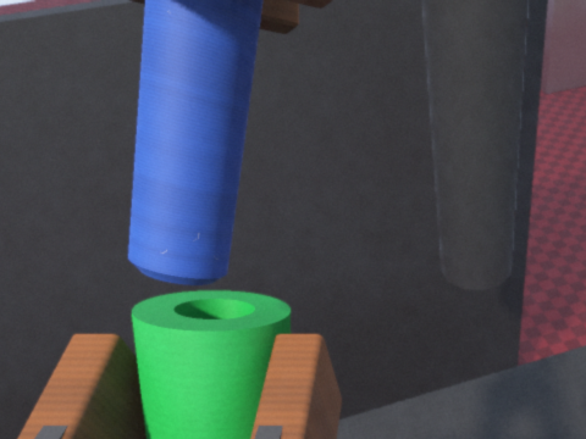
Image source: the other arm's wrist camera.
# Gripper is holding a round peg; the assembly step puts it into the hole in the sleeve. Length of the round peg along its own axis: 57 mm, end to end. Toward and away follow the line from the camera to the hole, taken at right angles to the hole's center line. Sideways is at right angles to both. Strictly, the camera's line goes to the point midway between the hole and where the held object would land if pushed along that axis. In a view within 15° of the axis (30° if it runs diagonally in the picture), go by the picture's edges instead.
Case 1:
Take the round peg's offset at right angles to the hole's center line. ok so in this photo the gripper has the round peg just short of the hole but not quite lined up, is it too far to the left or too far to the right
too far to the left
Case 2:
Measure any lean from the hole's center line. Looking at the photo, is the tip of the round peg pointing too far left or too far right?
It's pointing too far left.
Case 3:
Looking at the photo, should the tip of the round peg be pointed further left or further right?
It should be pointed further right.
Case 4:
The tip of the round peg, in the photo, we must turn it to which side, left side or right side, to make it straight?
right
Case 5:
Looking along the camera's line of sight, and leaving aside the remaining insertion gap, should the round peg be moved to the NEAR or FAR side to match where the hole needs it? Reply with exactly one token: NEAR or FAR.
FAR
